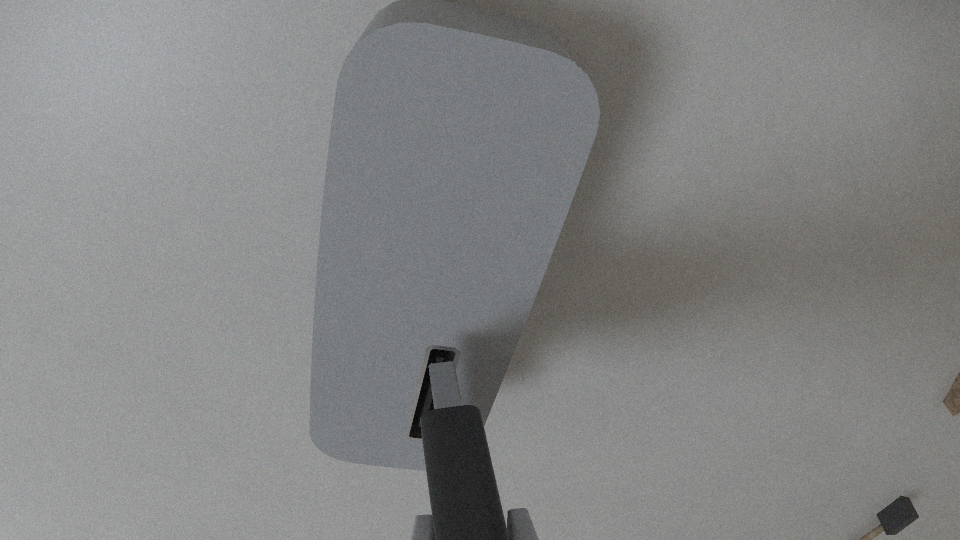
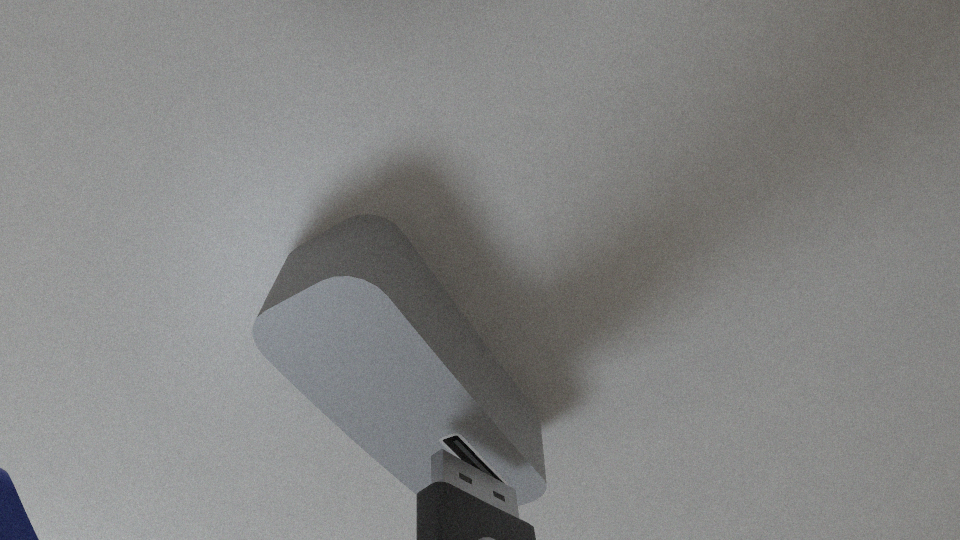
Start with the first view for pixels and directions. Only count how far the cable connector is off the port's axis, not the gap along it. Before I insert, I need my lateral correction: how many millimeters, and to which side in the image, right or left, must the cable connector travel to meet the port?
2.9 mm, left
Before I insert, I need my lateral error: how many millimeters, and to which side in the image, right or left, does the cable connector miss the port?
2.9 mm, right
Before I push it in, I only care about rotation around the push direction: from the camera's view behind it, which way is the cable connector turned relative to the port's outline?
Counterclockwise
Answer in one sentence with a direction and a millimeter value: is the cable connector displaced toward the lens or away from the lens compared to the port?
It is displaced 3.6 mm toward the lens.
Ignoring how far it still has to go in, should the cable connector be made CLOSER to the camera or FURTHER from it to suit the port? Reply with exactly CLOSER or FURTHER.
FURTHER
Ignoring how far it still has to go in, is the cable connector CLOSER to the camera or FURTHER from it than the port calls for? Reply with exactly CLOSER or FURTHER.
CLOSER
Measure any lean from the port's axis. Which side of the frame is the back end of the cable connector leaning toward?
Right
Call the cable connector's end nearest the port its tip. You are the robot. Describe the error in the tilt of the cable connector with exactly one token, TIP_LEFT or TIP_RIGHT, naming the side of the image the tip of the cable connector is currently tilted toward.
TIP_LEFT
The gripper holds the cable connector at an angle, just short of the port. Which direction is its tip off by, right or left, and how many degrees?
Left, 5 degrees
